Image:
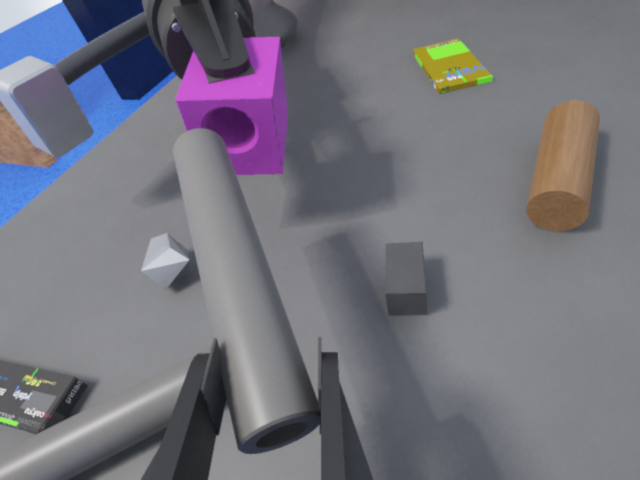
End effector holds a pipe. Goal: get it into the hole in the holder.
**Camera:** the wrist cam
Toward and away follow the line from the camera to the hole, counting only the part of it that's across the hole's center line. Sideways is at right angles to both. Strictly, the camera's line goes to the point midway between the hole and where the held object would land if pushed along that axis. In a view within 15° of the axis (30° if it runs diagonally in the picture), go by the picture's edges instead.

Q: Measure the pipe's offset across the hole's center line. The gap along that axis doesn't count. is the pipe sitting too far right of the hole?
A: no

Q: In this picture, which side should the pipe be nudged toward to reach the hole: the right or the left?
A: It should be nudged toward the right.

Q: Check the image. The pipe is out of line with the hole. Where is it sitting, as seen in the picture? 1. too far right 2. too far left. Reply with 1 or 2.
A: 2

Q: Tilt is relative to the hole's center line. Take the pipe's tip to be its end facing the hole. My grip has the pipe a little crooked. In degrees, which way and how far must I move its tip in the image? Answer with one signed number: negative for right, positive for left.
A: -18°

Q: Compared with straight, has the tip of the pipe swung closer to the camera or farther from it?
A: farther

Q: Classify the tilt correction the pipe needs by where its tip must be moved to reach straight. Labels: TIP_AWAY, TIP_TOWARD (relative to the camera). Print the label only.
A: TIP_TOWARD
